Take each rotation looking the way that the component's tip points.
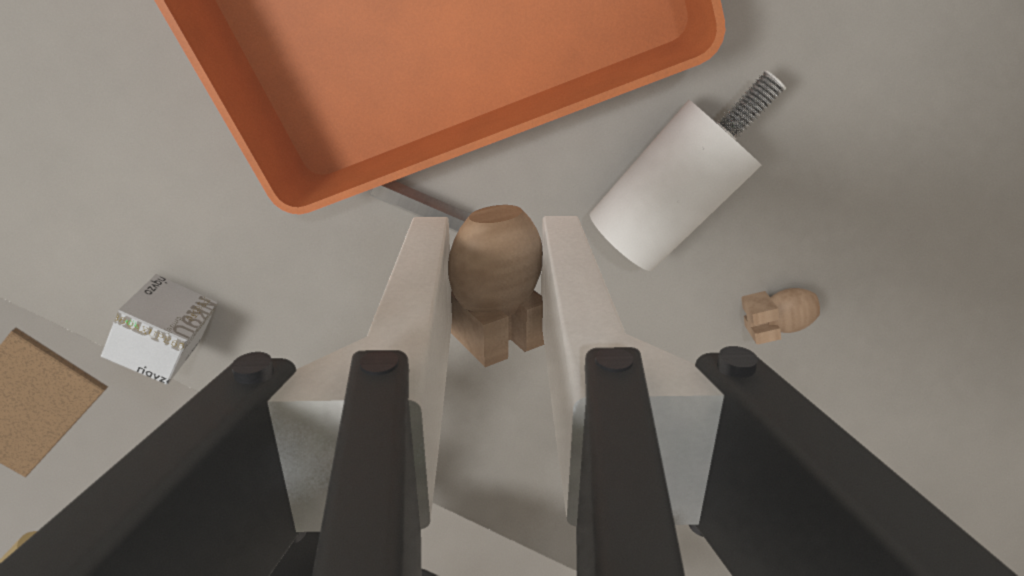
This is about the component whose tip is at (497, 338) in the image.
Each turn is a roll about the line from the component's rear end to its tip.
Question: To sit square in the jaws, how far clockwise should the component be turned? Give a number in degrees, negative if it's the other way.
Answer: 32
